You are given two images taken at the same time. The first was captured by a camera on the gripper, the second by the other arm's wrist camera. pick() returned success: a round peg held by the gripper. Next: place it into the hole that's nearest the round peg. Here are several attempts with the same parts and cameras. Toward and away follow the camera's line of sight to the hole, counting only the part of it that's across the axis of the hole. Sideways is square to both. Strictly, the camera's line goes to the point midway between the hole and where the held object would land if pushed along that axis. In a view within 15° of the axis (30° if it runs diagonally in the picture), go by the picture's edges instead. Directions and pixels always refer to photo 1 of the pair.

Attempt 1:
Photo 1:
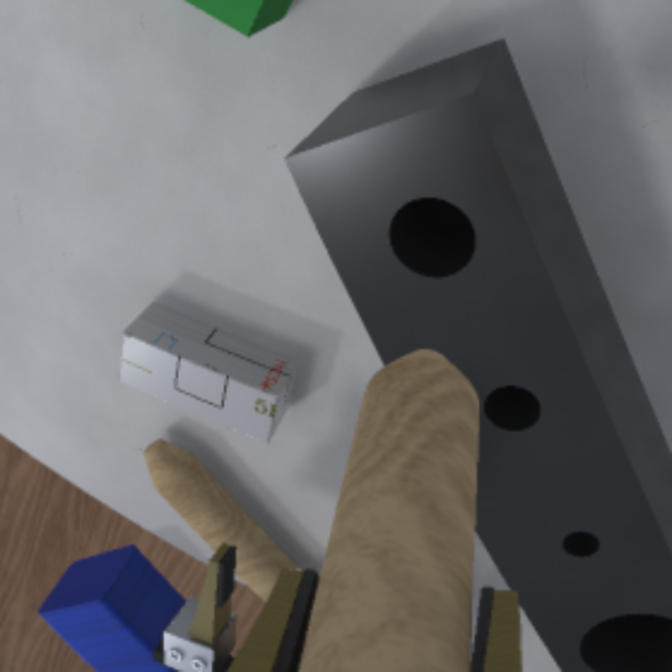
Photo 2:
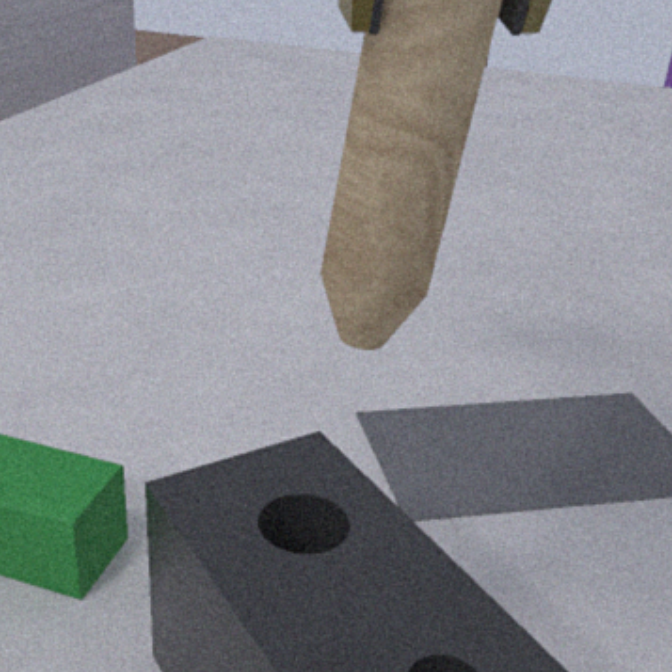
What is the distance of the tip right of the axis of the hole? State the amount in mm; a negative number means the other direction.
+9
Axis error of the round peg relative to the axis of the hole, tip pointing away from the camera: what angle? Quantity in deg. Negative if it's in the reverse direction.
+2
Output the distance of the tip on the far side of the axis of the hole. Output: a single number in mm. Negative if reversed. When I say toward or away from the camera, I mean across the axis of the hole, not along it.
+1
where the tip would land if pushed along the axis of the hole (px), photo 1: [465, 257]
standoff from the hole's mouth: 52 mm

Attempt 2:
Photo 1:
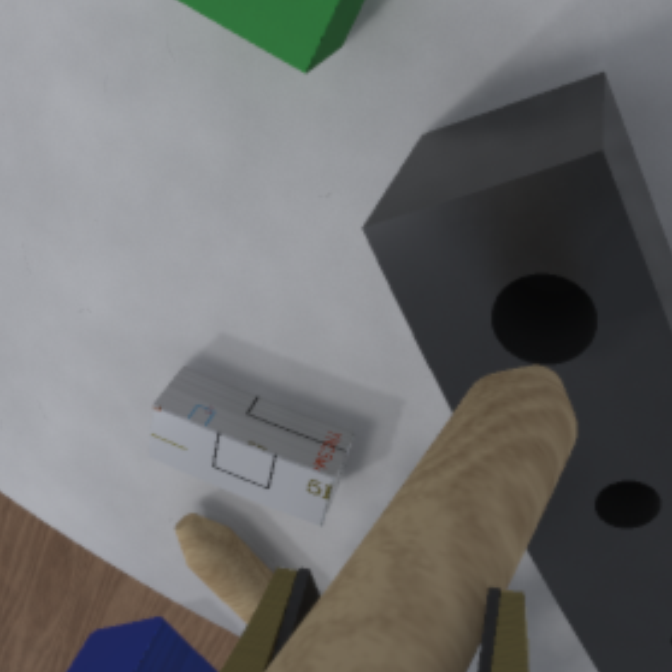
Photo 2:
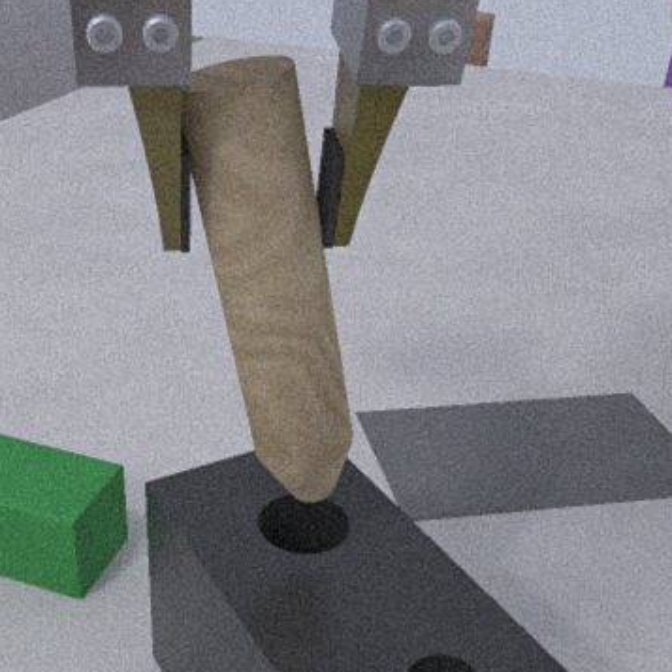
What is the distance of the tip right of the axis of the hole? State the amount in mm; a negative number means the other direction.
+1
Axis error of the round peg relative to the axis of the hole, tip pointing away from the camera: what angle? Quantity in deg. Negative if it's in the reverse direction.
0
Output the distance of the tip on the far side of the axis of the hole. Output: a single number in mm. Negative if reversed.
+6
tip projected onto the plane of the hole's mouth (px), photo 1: [544, 346]
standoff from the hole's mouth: 15 mm

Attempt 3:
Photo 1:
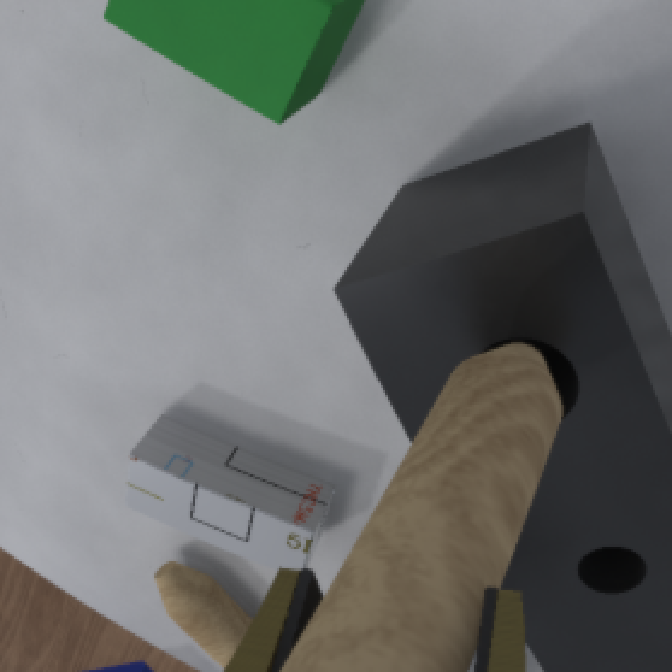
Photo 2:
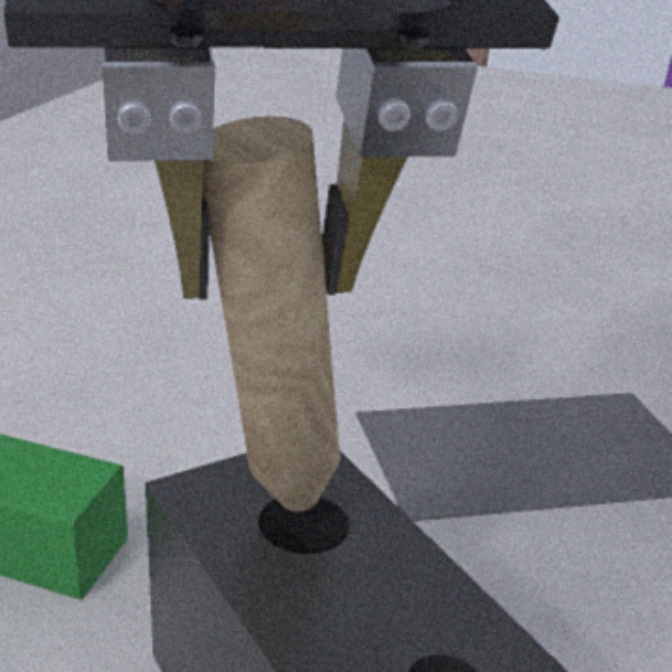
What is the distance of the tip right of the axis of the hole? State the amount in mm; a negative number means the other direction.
-1
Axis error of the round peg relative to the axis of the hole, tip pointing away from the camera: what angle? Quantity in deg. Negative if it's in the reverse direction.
-6
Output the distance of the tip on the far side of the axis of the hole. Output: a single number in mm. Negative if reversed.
-7
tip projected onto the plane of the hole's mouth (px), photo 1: [522, 357]
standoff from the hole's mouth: 2 mm

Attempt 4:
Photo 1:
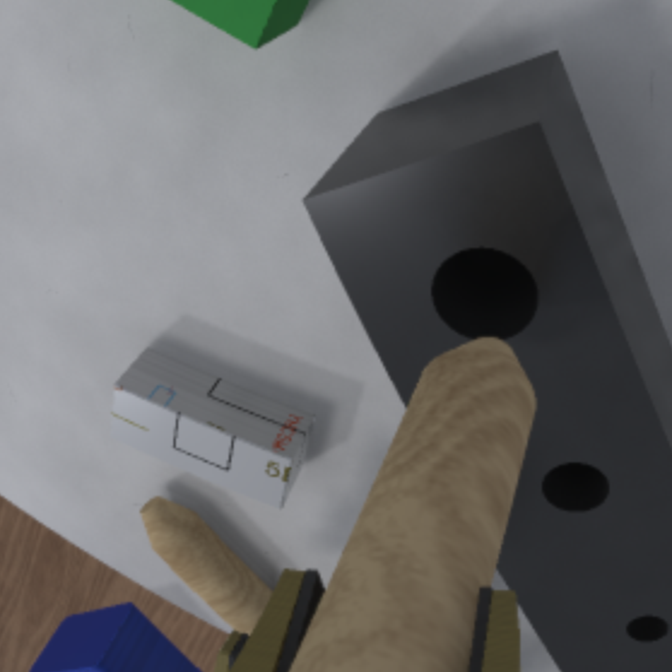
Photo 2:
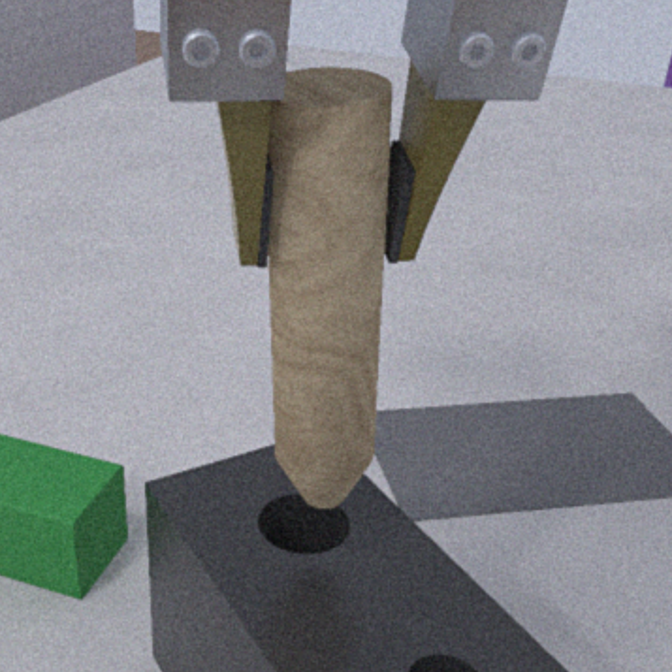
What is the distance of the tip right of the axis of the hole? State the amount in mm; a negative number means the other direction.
+4
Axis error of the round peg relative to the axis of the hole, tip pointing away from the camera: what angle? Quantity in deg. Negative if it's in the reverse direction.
-4
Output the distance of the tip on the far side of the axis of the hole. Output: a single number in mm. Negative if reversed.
+5
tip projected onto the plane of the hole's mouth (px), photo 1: [498, 323]
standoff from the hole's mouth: 14 mm
